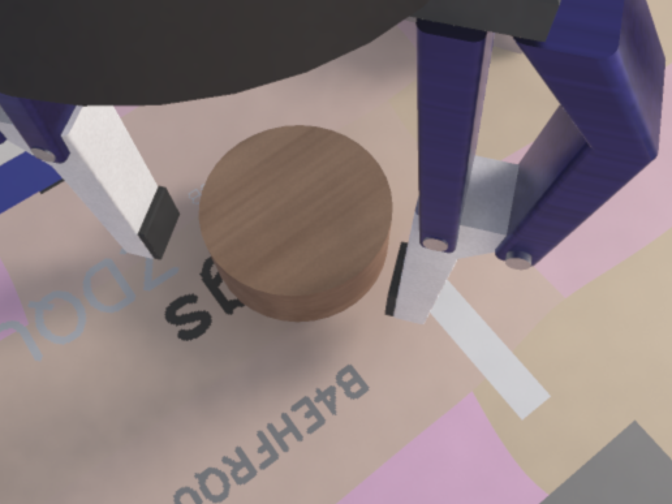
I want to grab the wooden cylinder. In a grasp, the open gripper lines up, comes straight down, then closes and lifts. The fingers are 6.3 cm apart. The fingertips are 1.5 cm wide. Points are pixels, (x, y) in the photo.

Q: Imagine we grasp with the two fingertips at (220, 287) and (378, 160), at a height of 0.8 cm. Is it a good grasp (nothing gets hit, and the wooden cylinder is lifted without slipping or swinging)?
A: Yes.
